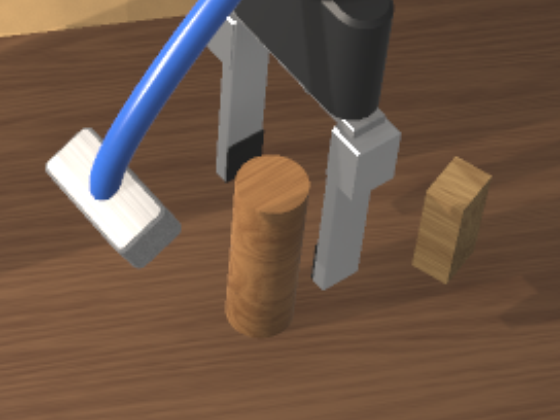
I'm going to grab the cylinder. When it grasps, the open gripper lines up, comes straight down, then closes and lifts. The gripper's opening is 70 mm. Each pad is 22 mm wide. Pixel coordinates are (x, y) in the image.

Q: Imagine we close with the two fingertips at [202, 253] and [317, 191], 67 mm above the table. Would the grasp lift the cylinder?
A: Yes.
